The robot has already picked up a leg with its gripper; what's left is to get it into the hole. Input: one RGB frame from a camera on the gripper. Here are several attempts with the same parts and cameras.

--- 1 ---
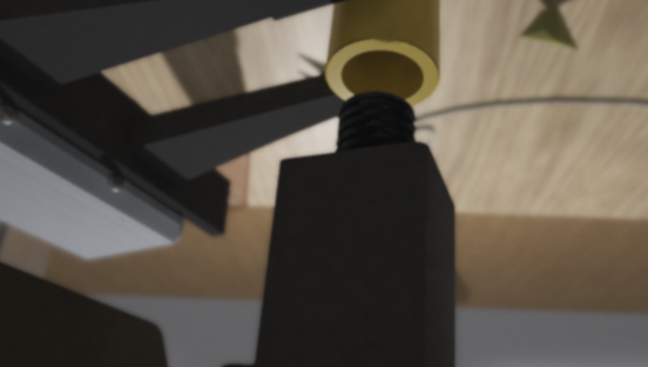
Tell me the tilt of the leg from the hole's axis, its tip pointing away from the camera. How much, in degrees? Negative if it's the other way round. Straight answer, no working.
0
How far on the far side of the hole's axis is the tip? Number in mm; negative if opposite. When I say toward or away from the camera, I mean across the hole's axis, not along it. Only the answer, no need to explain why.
0.3
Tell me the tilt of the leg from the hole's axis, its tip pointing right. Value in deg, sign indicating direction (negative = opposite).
0
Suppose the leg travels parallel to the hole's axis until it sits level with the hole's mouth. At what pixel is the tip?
(379, 79)

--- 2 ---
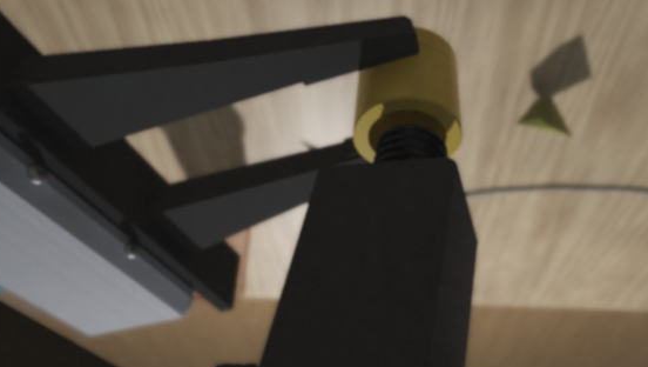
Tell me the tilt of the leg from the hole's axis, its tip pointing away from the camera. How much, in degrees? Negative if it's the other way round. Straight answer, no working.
2
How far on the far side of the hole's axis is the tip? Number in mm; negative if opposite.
1.2
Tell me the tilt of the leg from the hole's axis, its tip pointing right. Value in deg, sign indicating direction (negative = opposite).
8
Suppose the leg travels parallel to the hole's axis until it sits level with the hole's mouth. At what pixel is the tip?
(412, 142)

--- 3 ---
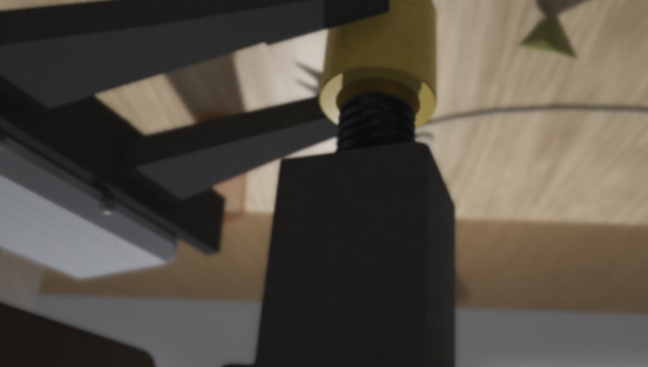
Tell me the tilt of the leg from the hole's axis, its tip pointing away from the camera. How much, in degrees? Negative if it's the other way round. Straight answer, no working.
0
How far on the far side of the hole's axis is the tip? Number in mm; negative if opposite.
0.0
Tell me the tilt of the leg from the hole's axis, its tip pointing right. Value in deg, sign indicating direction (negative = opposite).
0
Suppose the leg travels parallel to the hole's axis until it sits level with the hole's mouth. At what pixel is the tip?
(377, 104)
